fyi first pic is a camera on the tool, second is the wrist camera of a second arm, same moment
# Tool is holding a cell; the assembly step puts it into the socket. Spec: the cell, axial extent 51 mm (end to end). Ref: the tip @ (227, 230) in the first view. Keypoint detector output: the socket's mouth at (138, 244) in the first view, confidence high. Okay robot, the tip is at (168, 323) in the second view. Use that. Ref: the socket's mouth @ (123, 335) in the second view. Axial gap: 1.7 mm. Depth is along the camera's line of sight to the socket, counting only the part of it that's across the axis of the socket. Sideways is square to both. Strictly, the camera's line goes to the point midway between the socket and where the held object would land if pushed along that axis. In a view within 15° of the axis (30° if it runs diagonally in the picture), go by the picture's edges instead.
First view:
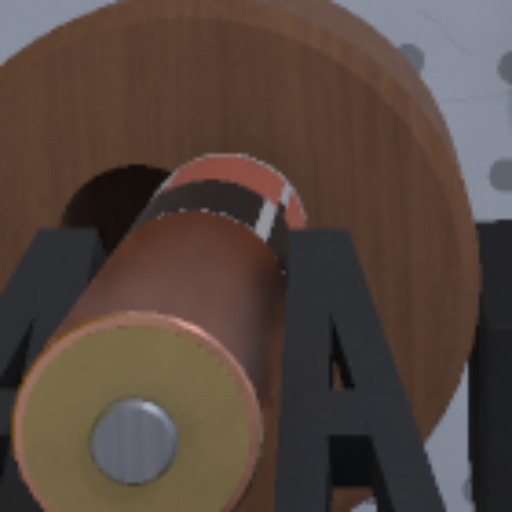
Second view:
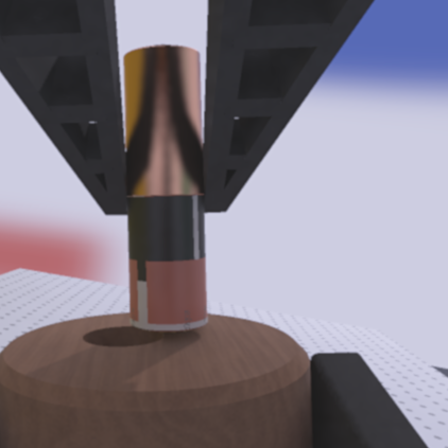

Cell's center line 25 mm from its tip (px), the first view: (192, 309)
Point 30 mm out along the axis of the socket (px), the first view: (68, 345)
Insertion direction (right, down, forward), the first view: [0.00, -0.12, 0.99]
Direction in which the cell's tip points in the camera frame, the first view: [0.00, -0.13, 0.99]
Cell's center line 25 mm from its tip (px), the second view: (165, 188)
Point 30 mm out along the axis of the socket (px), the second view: (118, 171)
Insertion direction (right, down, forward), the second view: [0.03, 1.00, -0.02]
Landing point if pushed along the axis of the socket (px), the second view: (168, 332)
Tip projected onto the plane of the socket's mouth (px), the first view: (229, 226)
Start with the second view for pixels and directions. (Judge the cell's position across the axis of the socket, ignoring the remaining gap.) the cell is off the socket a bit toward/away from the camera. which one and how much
away, 1 mm
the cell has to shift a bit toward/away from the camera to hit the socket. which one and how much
toward, 1 mm
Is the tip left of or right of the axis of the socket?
Right
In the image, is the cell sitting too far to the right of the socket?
Yes
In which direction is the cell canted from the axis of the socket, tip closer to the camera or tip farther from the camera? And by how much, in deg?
0°
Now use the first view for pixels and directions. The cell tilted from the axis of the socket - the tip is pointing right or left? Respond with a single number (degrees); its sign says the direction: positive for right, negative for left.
0
